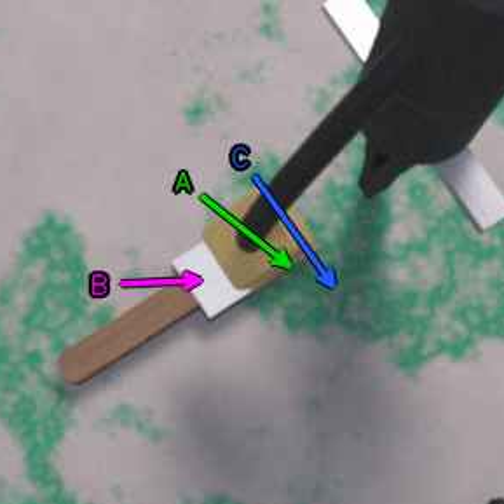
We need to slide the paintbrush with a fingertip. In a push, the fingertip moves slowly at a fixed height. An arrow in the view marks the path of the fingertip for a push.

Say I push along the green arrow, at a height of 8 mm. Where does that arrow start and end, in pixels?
From [202, 196] to [288, 264]

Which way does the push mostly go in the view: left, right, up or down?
right

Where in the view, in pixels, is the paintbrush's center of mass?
[198, 287]

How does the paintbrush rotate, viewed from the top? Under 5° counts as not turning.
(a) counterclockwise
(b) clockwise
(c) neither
b
